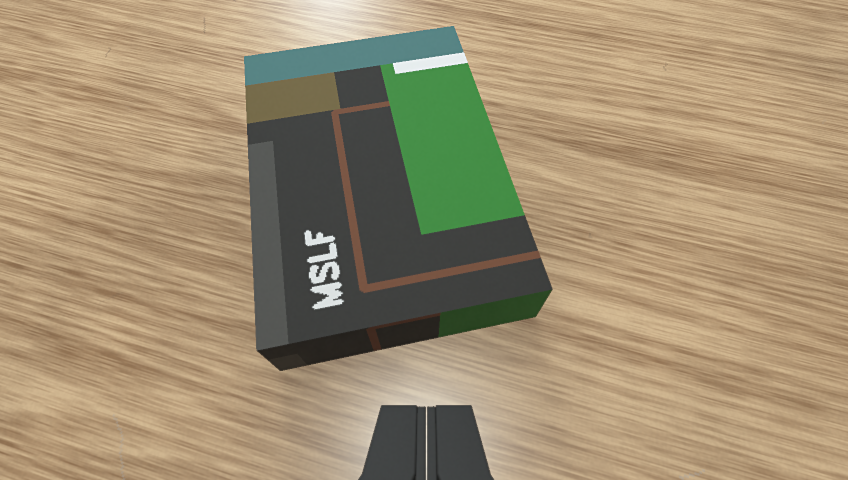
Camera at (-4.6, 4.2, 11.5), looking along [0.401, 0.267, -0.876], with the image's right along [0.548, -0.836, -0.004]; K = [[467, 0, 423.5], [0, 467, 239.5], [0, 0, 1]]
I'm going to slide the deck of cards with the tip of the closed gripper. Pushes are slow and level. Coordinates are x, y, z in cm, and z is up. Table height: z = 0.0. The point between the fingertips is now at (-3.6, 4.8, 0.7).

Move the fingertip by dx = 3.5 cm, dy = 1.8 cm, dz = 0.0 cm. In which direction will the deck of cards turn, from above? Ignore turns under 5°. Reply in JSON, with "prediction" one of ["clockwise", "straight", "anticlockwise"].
{"prediction": "anticlockwise"}

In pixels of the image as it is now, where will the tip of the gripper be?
(441, 269)

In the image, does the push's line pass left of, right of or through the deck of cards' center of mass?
Right of it

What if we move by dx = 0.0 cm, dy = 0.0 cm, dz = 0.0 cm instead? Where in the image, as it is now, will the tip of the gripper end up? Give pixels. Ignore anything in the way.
(428, 434)

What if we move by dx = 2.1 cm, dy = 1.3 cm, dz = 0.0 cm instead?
(427, 320)

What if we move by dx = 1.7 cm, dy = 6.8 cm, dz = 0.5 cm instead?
(243, 218)

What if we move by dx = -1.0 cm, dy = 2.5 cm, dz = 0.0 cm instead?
(307, 408)
